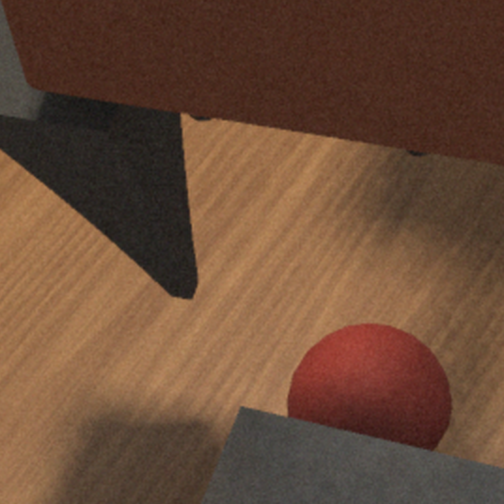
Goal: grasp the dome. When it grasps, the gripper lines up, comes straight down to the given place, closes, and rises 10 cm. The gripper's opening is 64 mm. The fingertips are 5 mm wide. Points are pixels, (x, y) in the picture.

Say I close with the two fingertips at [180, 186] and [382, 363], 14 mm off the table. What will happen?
A finger hits the dome on the way in.
